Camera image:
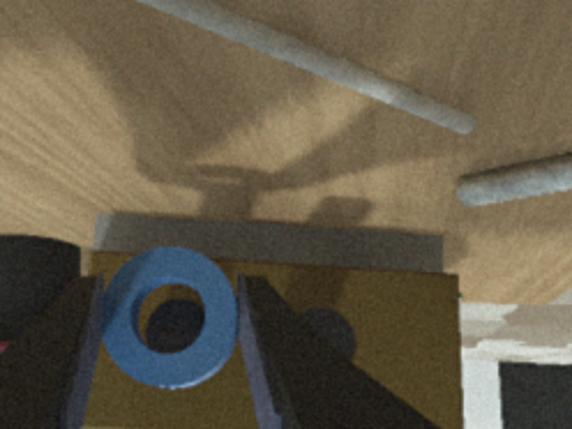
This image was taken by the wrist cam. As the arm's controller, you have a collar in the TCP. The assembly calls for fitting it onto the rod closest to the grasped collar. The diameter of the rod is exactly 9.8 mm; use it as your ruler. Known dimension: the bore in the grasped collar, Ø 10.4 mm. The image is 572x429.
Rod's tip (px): (179, 332)
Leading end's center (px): (173, 319)
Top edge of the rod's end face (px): (179, 298)
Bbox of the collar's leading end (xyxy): [109, 253, 239, 387]
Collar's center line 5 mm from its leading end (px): (167, 314)
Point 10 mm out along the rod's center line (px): (179, 326)

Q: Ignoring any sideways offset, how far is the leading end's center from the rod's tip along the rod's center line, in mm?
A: Can't tell exactly when looking along the axis: about 0 to 11 mm. A look from the side would settle it.
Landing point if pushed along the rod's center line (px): (173, 322)

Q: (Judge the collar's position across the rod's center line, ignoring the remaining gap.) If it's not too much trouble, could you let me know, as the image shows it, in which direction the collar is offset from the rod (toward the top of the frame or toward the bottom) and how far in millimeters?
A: Toward the top of the frame, 1.4 mm

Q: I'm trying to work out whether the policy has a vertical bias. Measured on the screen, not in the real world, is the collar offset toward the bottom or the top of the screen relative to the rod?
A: Top

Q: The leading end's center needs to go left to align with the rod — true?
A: No

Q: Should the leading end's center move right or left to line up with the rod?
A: Right

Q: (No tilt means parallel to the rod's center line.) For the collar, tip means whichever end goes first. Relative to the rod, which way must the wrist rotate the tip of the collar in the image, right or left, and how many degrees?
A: Left, 9.8 degrees
